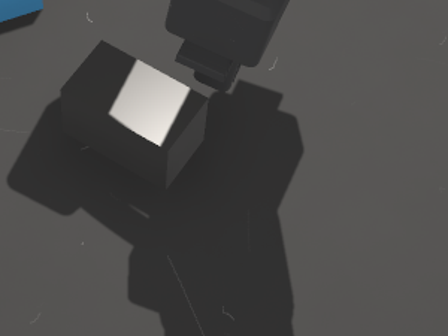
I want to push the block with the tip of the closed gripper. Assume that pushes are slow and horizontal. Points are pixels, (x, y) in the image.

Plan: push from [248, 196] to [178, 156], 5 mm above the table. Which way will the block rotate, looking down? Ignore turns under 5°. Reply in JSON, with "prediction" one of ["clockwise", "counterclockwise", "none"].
{"prediction": "none"}
